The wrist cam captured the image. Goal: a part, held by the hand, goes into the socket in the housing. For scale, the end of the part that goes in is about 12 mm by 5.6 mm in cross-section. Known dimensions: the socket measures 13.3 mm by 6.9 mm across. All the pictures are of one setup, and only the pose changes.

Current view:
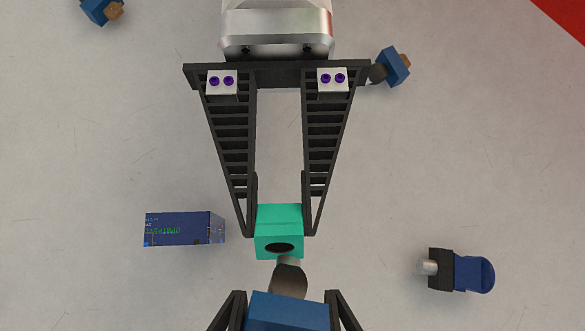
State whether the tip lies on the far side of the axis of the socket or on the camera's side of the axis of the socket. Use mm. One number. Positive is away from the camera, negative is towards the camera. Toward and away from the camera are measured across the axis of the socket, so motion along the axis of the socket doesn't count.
+5.8
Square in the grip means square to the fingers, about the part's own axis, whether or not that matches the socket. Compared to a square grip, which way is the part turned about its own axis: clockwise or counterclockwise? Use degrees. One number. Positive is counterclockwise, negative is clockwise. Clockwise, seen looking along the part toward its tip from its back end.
-15.0
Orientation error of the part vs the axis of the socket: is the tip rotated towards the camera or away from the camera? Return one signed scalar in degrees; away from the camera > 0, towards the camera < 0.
+3.0

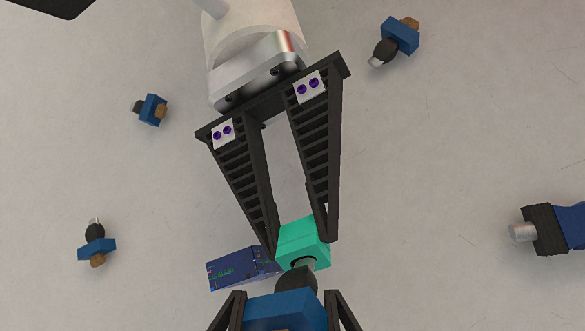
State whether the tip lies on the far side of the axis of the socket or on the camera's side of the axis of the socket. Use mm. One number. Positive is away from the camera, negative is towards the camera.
-1.5
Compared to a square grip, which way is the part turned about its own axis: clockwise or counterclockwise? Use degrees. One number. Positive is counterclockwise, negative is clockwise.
+29.9
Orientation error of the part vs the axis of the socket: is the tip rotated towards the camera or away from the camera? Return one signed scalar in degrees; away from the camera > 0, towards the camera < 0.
+4.5

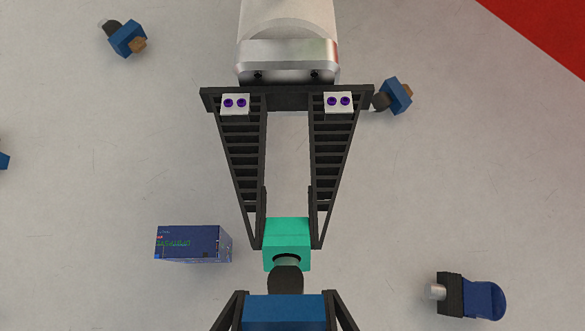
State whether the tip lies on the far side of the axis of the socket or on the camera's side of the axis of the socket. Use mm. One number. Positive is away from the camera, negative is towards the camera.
0.0
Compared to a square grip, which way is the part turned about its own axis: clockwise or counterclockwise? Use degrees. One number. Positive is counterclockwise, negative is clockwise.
0.0
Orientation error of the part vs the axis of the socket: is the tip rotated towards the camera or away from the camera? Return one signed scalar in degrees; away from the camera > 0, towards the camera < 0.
0.0

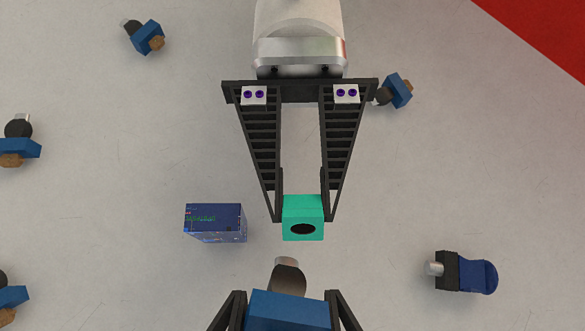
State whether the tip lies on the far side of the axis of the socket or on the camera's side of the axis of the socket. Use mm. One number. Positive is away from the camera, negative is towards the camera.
-1.1
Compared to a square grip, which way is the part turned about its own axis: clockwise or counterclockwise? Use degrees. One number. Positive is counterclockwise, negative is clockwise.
-15.4
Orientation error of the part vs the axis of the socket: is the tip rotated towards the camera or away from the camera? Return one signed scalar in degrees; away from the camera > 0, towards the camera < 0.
0.0

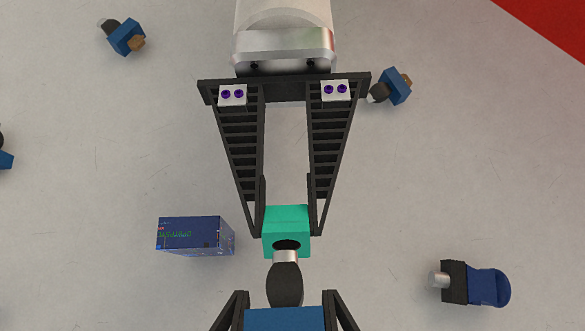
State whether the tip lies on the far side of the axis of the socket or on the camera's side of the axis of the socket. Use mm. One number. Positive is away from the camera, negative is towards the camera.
-1.4
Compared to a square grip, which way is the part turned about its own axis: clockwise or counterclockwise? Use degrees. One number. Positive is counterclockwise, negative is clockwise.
+3.2
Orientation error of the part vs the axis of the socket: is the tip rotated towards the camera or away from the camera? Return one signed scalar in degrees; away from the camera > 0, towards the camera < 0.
-21.1

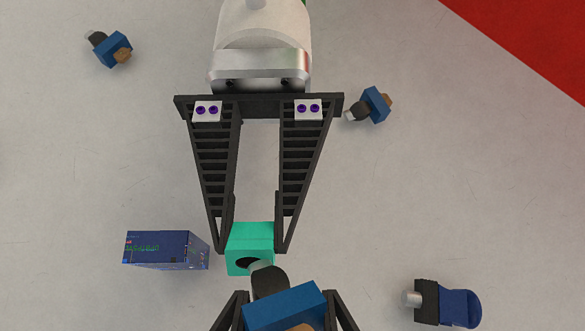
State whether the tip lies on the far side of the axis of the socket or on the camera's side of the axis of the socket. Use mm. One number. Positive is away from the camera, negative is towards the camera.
-2.4
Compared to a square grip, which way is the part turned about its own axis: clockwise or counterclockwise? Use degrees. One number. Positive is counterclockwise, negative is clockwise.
-0.1

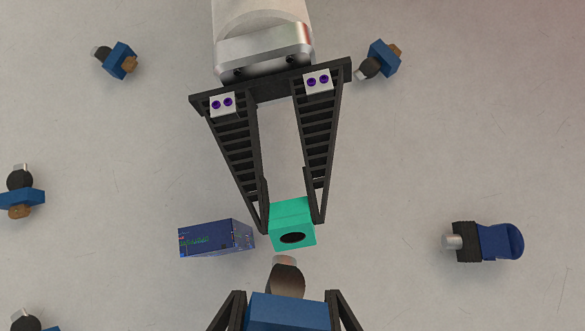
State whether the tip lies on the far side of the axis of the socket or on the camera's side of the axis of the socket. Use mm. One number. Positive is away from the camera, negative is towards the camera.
-2.4
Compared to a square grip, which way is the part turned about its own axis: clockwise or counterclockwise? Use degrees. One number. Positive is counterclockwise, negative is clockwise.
-16.5
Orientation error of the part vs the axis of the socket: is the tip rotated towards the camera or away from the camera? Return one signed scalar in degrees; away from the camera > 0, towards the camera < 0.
0.0

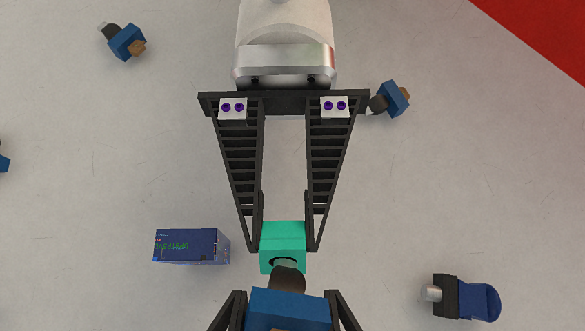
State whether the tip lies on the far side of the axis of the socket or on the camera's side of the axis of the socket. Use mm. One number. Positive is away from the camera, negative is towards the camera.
-1.7
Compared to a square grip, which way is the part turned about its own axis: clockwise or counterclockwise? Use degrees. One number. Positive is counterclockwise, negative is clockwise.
-14.3
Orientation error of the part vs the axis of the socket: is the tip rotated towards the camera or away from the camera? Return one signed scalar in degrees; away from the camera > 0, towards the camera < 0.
+4.3
